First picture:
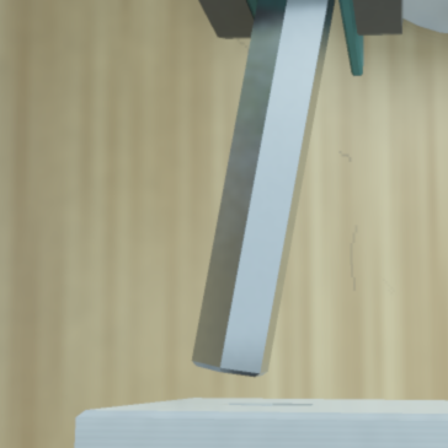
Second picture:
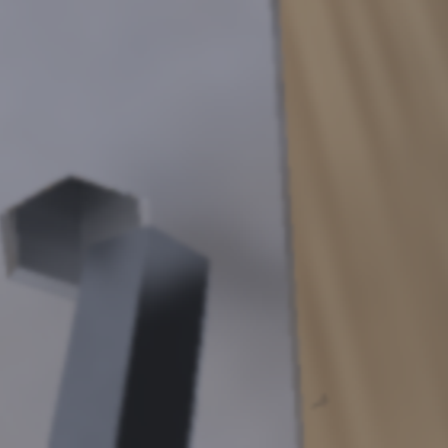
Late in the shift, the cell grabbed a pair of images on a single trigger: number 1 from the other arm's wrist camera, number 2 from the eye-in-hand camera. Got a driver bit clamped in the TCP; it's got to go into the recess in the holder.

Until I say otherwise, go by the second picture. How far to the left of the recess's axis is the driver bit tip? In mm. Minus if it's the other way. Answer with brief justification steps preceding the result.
Leading end at (148, 275), recess at (77, 240)
Gap along the axis ≈ 2.6 mm
Pushed straight in, it lands at (145, 234)
Its miss has a component of 67.8 px right
Scale that way ≈ 21.56 px/mm
Offset = 67.8 / 21.56 = 3.1 mm
Final answer: -3.1

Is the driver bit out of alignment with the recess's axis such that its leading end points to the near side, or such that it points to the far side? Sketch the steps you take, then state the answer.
If it were straight, the driver bit would be seen about 44° from end-on
It's seen about 41° from end-on
Its rear end leans 44 - 41 = 3° to the near side, so its leading end points to the far side
Final answer: far side

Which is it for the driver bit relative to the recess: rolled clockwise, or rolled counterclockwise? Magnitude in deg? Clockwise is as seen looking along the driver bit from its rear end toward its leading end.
clockwise, 6 degrees

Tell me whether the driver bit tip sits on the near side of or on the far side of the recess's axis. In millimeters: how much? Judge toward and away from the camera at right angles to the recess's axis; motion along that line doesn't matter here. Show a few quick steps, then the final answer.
The second picture: leading end at (148, 275), recess at (77, 240)
The first picture: leading end at (229, 370), recess at (268, 404)
Let g be the gap along the axis, d the offset away from the second picture's camera, and s the offset to the right in the second picture
s ≈ 3.1 mm
In the second picture it looks 1.7 mm out along the axis: 0.69 g + 0.73 d - 0.02 s = 1.7
In the first picture it looks 2.6 mm out along the axis: 1.0 g + 0.03 d = 2.6
Solving: g = 2.6 mm, d = 0.0 mm
Final answer: 0.0 mm

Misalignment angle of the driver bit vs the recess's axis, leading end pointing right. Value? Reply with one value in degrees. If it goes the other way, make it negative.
10

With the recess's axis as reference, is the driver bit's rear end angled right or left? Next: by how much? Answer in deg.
left, 10 degrees

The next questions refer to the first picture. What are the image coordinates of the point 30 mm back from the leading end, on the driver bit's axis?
(296, 3)

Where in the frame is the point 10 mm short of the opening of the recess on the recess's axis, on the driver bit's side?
(271, 279)

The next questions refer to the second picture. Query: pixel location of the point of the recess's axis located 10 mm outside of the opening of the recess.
(85, 412)

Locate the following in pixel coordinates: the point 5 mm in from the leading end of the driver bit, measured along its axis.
(136, 354)

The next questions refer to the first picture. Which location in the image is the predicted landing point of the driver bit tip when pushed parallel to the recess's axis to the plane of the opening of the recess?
(228, 403)
